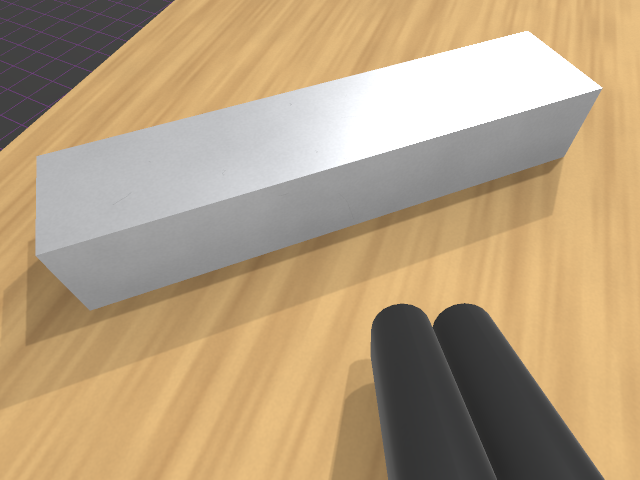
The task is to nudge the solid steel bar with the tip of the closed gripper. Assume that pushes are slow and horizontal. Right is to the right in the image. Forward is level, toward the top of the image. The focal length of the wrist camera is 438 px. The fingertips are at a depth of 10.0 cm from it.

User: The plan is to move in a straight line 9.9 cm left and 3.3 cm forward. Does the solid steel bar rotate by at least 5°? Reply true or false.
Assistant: true
